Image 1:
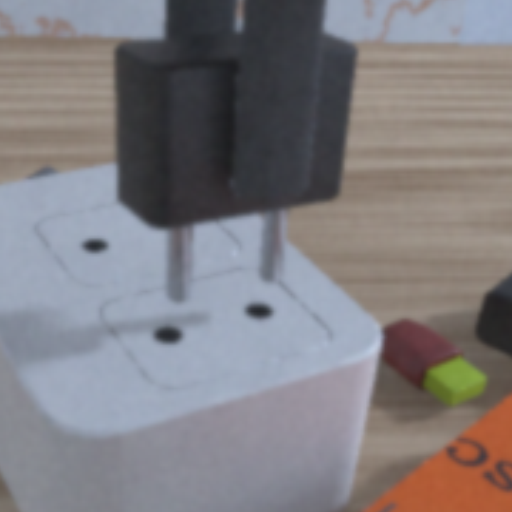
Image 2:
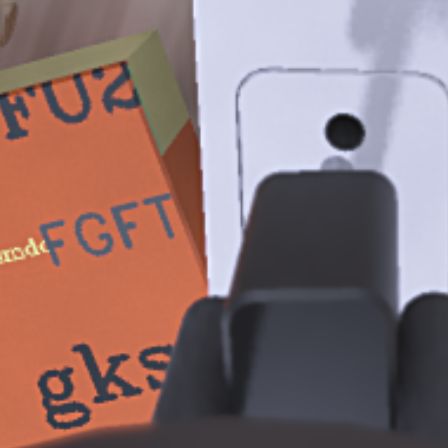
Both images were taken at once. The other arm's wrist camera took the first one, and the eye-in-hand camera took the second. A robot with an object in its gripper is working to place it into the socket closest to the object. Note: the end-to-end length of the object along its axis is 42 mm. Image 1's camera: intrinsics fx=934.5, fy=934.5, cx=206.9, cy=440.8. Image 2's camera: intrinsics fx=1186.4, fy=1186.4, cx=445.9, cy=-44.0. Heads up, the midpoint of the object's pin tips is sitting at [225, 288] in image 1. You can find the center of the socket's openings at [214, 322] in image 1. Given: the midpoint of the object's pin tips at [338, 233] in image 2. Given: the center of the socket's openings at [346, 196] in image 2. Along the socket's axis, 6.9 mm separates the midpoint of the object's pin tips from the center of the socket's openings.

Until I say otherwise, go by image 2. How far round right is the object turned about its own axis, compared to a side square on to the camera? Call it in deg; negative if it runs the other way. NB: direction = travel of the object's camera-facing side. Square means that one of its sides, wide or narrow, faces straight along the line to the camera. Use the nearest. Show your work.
Across its tip, its midline runs from [323, 233] to [354, 232]
Square to the camera, that would run from [323, 231] to [354, 234]
So it's rolled about 7° left
Answer: -7
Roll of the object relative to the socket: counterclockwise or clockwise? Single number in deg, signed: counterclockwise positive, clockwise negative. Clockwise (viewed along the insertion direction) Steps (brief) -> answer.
Across its tip, its midline runs from [323, 233] to [354, 232]
Matched to the socket, that would run from [323, 233] to [354, 233]
So it's rolled about 0°
Answer: 0
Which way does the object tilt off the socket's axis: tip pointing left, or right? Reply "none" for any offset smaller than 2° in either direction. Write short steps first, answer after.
Tip at [338, 233]
30 mm back along its center line: [322, 380]
If it were straight, that would be at [293, 368]
The difference has a component of 30.8 px right
At about 9.25 px/mm, that's 30.8 / 9.25 = 3.3 mm
Its back end leans asin(3.3 / 30) = 6° that way, so its tip points left
Answer: Left
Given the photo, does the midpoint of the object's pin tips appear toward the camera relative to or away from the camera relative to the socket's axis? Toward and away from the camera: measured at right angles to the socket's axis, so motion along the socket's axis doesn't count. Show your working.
Image 2: tip at [338, 233], socket at [346, 196]
Image 1: tip at [225, 288], socket at [214, 322]
Let g be the gap along the axis, d the offset away from image 2's camera, and s the offset to the right in image 2
s ≈ 0.7 mm
In image 2 it looks 4.8 mm out along the axis: 0.47 g + 0.88 d = 4.8
In image 1 it looks 6.3 mm out along the axis: 0.82 g + 0.12 d + 0.56 s = 6.3
Solving: g = 6.9 mm, d = 1.7 mm
Answer: Away
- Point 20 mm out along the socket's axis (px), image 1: [220, 225]
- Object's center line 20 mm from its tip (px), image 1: [231, 180]
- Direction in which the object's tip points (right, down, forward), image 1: [-0.04, 0.81, 0.58]
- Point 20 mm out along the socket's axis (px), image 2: [320, 271]
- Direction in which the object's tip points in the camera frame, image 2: [-0.03, -0.31, 0.95]
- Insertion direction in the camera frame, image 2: [0.07, -0.26, 0.96]
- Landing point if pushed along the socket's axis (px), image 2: [347, 208]
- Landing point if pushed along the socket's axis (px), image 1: [223, 320]
